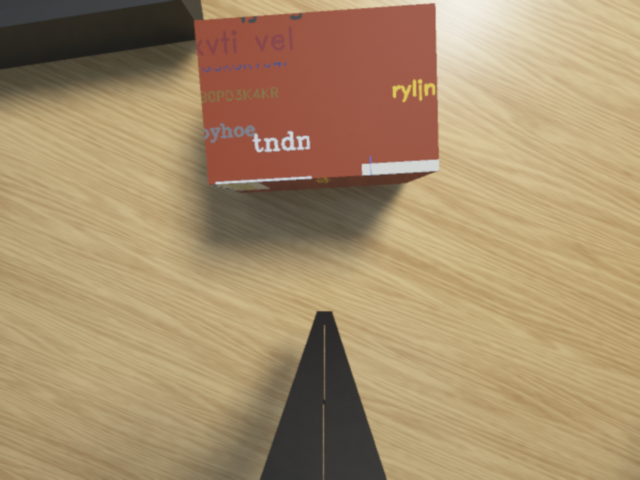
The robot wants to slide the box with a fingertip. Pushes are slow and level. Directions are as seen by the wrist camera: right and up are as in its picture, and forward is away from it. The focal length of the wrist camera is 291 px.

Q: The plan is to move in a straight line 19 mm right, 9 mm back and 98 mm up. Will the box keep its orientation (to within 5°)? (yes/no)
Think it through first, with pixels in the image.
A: The push goes from [324, 320] to [362, 128].
In the image, it goes mostly up.
The center of mass is at [319, 116]. Projected to the push's height, it's at [319, 109].
The push's line passes right of the center of mass.
Pushing up, right of the center of mass, turns it counterclockwise.
Answer: no

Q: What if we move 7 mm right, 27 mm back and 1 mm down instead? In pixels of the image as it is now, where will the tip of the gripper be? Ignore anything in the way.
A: [341, 339]
